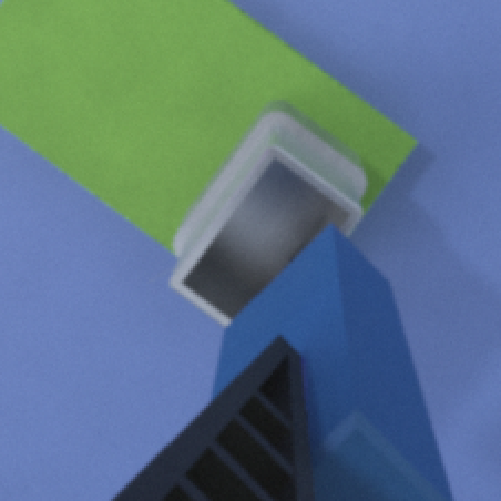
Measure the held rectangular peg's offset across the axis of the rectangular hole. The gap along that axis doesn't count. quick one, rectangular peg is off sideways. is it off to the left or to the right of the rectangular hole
to the right
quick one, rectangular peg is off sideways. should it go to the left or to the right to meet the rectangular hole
to the left
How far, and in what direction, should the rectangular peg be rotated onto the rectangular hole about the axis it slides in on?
9 degrees counterclockwise
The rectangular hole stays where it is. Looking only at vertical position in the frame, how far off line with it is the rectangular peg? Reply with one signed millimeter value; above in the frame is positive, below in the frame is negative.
-4.2 mm
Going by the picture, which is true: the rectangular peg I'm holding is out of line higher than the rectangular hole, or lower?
lower
